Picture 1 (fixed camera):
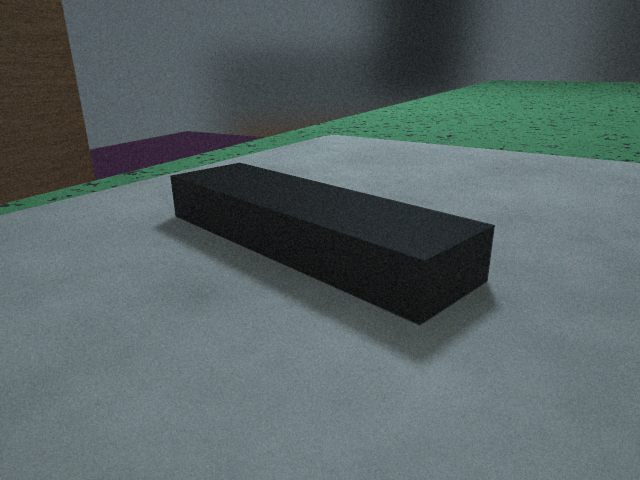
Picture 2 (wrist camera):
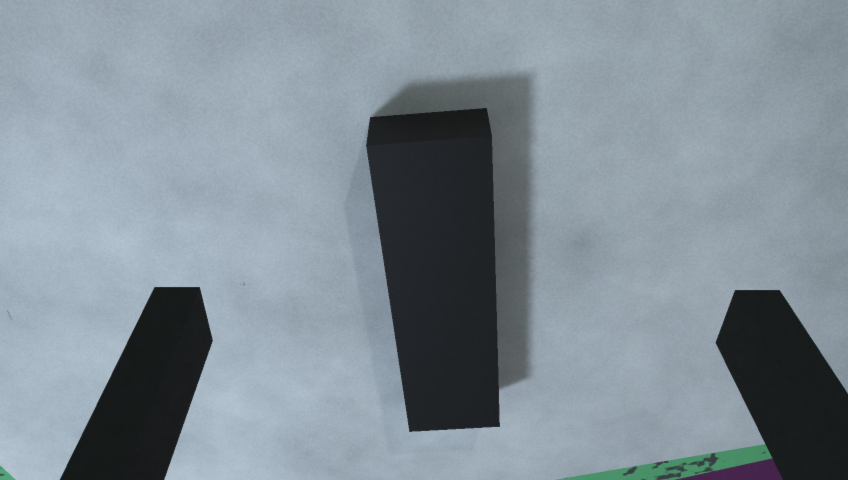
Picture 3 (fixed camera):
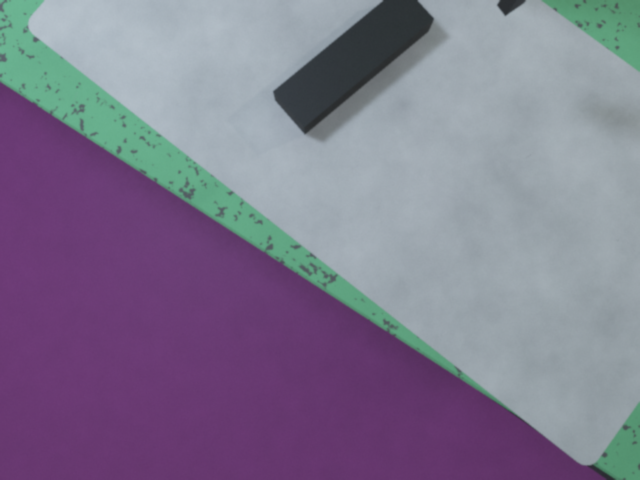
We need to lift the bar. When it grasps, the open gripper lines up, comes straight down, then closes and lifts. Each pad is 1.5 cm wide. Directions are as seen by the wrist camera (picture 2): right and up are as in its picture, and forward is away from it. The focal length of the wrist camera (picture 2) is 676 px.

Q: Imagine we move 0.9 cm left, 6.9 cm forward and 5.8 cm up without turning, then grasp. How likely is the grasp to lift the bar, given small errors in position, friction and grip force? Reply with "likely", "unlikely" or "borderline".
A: unlikely
